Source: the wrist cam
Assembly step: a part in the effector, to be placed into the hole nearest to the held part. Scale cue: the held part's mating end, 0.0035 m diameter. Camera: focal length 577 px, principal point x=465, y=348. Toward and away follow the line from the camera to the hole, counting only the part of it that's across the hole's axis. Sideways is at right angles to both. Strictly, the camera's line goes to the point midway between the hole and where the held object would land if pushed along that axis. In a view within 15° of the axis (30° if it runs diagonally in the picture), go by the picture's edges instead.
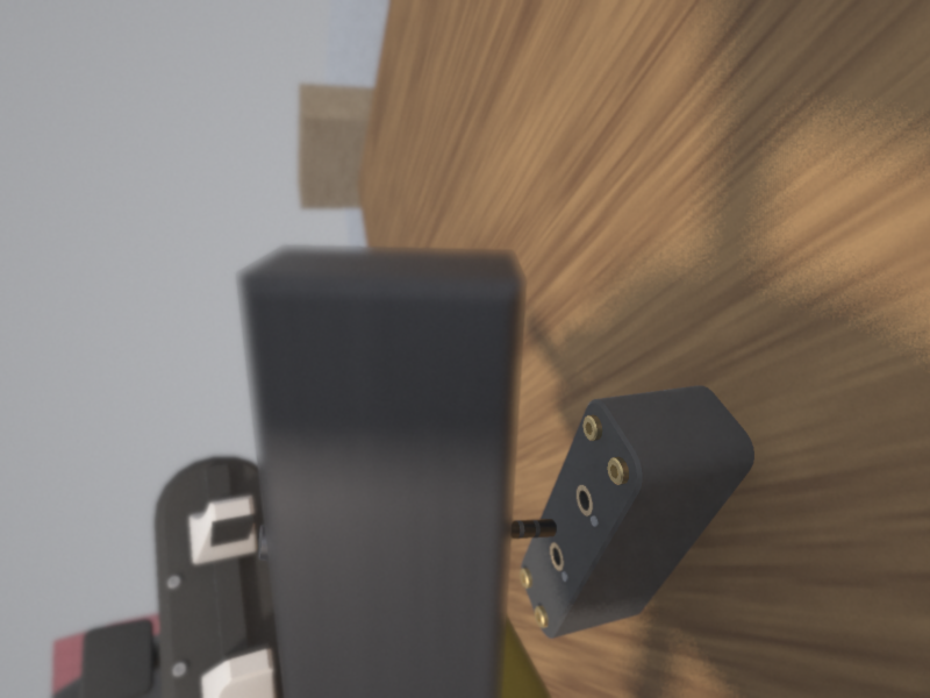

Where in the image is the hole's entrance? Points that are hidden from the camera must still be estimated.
x=584, y=500
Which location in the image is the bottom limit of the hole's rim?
x=586, y=510
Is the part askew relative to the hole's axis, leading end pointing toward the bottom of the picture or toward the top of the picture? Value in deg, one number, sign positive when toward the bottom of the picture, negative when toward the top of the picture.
7
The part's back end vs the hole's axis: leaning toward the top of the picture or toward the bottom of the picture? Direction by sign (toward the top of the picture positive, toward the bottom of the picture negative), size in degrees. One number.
7
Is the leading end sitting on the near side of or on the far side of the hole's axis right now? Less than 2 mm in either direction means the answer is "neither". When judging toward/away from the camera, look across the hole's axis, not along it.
Far side
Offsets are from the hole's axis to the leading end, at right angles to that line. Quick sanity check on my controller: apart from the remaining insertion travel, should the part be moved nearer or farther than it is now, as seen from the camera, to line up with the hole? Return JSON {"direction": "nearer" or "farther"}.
{"direction": "nearer"}
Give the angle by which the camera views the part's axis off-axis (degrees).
58
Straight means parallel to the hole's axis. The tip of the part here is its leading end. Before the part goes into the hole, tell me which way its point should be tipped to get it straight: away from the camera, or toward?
Toward
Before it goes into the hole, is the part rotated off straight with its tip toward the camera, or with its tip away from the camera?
It's rotated with its tip away from the camera.
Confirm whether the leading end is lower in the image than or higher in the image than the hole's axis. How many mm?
4.0 mm lower
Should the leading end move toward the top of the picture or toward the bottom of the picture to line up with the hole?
Up
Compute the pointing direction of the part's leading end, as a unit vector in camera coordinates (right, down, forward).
[0.92, 0.08, 0.39]
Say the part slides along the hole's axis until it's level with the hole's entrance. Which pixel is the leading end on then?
x=583, y=521
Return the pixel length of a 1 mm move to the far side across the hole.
2.3
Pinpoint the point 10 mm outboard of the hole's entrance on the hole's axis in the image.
x=539, y=509
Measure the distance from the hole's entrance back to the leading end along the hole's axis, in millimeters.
6.8
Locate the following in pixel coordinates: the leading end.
x=553, y=527
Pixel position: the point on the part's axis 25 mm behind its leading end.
x=437, y=533
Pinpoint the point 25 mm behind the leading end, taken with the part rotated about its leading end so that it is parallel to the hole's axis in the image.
x=434, y=552
